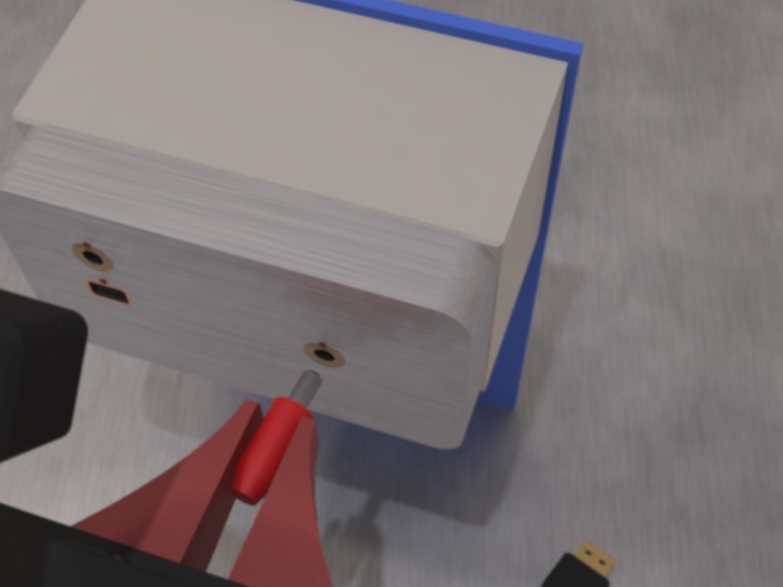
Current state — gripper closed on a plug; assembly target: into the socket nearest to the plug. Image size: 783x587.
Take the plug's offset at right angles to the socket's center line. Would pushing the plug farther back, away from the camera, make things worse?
No
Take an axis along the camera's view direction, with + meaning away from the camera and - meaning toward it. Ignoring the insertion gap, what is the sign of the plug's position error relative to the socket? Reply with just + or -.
-
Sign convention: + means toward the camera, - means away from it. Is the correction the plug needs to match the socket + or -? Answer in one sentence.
The correction is -.
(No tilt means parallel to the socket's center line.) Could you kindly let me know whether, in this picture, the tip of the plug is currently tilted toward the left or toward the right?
The tip is tilted toward the right.
